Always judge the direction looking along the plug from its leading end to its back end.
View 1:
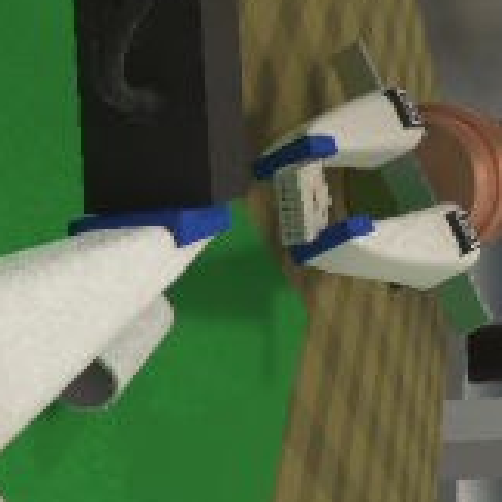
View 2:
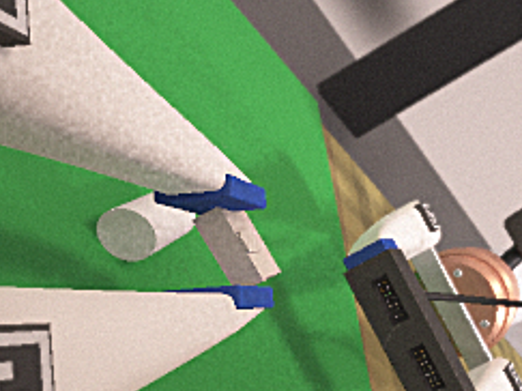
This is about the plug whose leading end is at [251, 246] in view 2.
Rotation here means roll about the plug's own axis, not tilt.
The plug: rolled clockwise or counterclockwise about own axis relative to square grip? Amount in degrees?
clockwise, 23 degrees

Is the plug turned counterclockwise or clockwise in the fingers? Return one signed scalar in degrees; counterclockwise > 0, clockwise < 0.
-23
